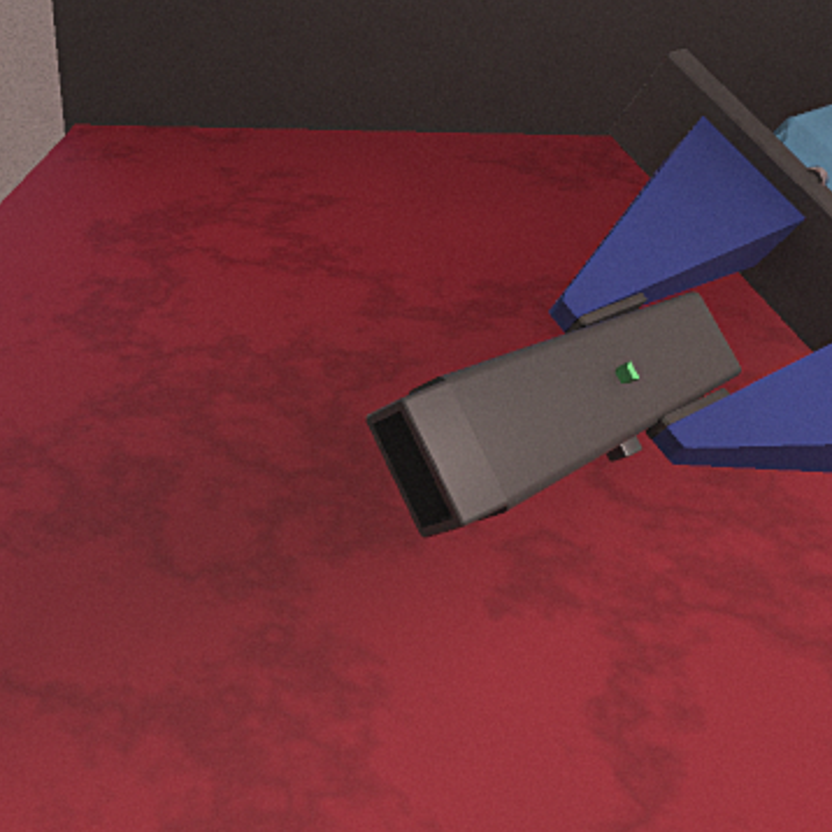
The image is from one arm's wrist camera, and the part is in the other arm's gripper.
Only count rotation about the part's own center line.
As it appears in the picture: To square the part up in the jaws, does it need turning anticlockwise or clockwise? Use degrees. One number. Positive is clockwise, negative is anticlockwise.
-15.8
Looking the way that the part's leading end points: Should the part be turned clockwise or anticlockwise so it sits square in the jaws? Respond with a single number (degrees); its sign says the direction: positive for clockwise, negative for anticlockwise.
+15.8
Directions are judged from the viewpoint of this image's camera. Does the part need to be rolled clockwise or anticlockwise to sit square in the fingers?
Anticlockwise
